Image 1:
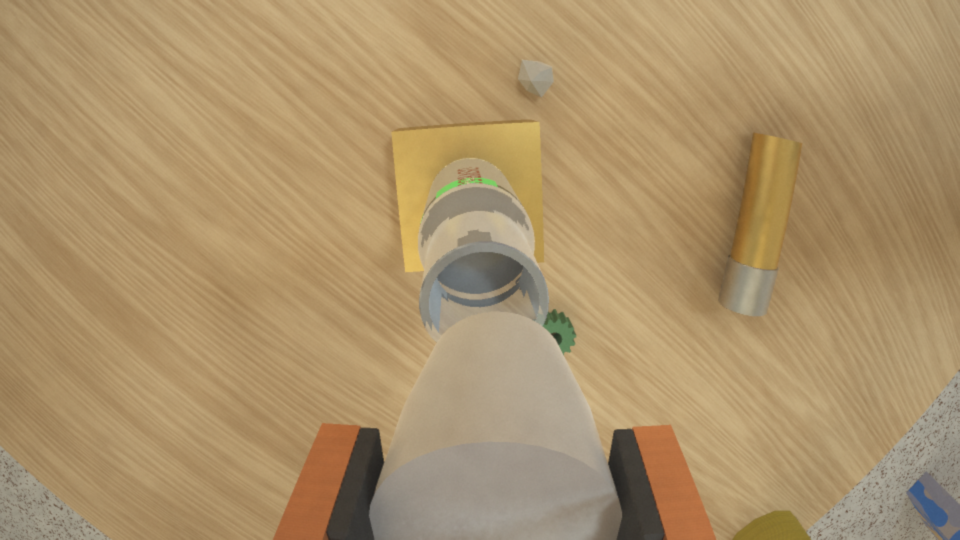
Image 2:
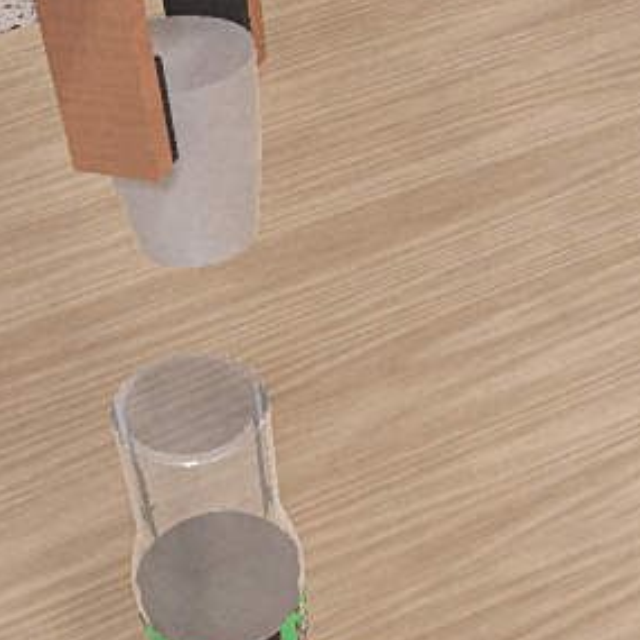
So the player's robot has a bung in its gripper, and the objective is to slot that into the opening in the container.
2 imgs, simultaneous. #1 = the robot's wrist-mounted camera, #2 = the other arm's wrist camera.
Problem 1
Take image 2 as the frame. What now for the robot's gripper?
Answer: Tilt the bung's tail end 6 degrees towards the camera, pivoting on its leading end. Shift the bung 6.4 mm left and 3.5 mm away from the camera. Then push it straight in.
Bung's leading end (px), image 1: [496, 371]
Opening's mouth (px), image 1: [484, 305]
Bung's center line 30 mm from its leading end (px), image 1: [495, 517]
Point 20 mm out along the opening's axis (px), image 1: [489, 342]
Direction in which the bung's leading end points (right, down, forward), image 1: [0.03, -0.38, 0.92]
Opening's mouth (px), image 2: [189, 404]
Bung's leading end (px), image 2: [197, 232]
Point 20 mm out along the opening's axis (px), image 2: [176, 330]
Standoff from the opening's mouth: 44.7 mm
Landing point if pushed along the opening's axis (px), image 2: [223, 412]
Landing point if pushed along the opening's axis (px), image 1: [483, 276]
